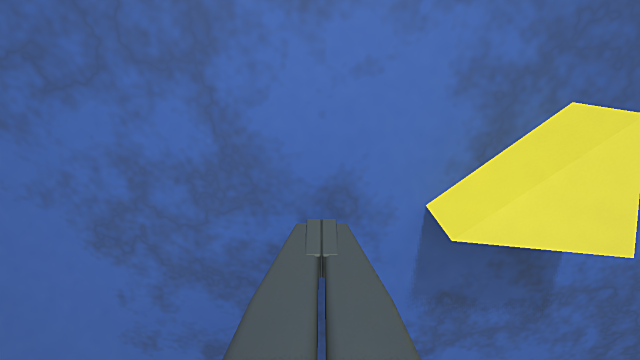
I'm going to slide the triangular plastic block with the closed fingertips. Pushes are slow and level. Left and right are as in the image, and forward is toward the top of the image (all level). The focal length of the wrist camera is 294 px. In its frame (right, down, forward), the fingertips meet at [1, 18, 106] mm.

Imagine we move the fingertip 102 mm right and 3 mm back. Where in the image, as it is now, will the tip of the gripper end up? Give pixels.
[601, 238]

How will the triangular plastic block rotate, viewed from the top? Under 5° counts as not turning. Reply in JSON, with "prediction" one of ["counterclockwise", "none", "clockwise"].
{"prediction": "none"}

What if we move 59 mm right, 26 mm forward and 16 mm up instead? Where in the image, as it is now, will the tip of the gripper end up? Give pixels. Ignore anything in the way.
[535, 181]
